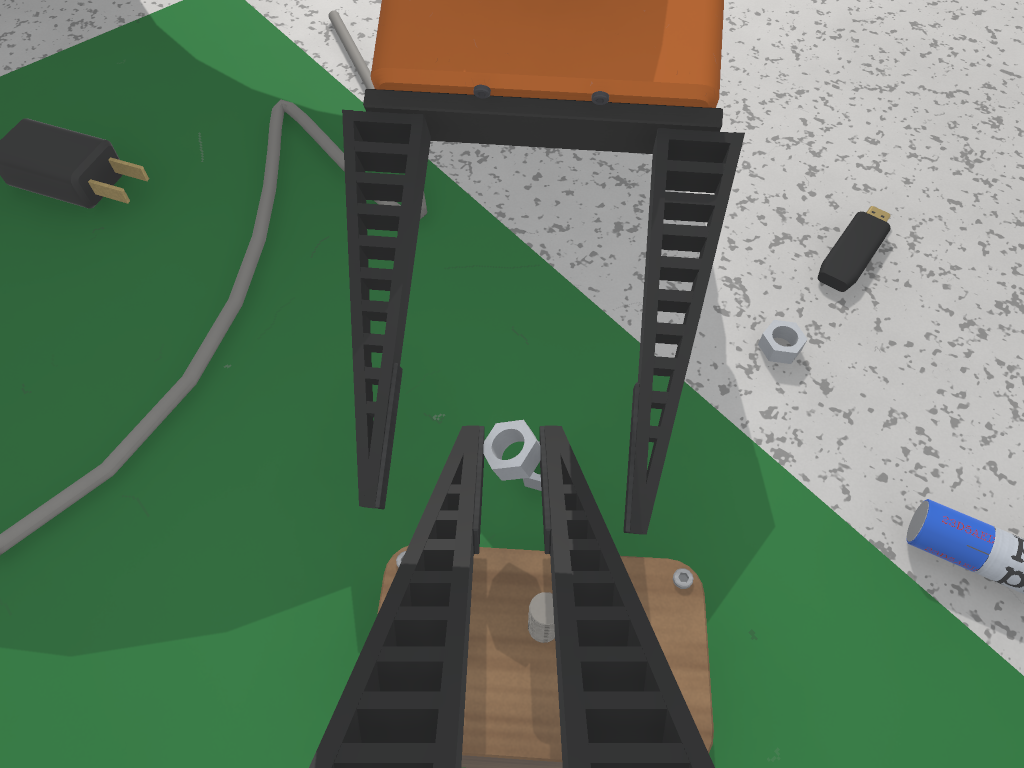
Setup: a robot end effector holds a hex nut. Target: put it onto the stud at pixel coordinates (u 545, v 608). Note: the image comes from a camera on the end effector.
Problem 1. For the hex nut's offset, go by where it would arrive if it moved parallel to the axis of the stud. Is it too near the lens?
No

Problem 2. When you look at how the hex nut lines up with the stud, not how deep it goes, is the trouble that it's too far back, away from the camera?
Yes

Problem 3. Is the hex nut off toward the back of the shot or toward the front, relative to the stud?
Toward the back

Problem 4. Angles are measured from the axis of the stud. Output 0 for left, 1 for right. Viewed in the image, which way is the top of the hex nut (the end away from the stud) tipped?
0

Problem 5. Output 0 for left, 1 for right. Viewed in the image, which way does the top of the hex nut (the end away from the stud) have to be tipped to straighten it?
1

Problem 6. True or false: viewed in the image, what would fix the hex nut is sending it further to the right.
True

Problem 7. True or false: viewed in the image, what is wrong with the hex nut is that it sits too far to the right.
False
